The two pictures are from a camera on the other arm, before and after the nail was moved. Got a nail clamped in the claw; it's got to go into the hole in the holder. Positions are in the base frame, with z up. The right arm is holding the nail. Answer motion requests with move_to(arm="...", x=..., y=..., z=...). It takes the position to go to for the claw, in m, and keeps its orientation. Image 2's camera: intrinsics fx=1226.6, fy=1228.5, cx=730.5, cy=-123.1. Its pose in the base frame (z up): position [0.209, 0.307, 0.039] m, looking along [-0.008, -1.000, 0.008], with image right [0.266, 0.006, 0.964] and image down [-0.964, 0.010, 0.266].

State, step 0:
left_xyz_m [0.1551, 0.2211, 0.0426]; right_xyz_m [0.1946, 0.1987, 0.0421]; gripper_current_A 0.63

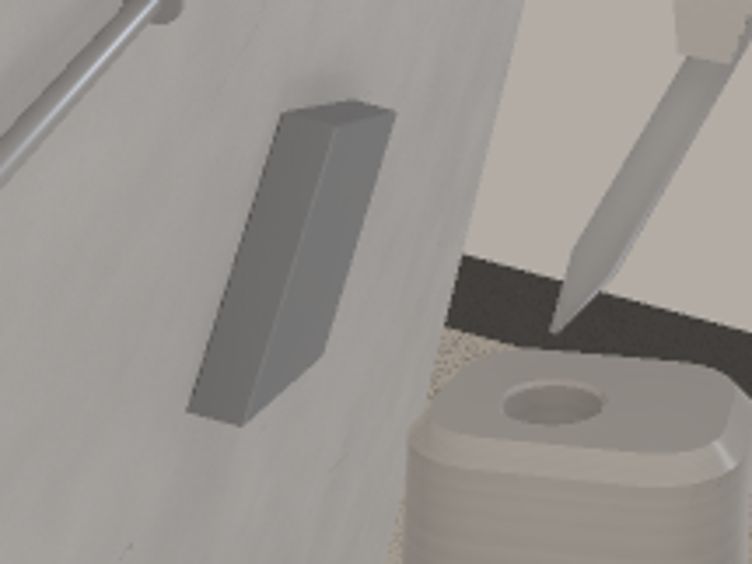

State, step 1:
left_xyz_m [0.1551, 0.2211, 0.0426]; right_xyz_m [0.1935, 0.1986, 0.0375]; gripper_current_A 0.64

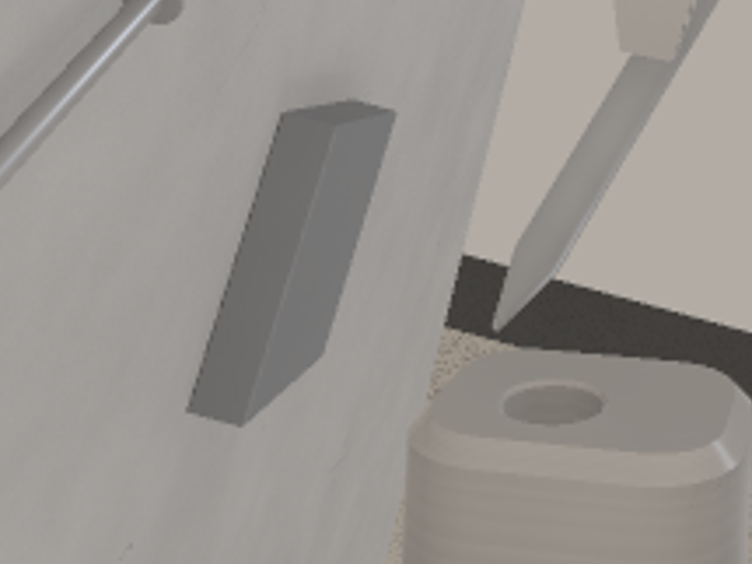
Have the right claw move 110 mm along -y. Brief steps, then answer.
Now at [0.1935, 0.1986, 0.0375]
Move by [0.0000, -0.1100, 0.0000]
x: 0.1935 + 0.0000 = 0.1935
y: 0.1986 - 0.1100 = 0.0886
z: 0.0375 + 0.0000 = 0.0375
Final answer: move_to(arm="right", x=0.1935, y=0.0886, z=0.0375)
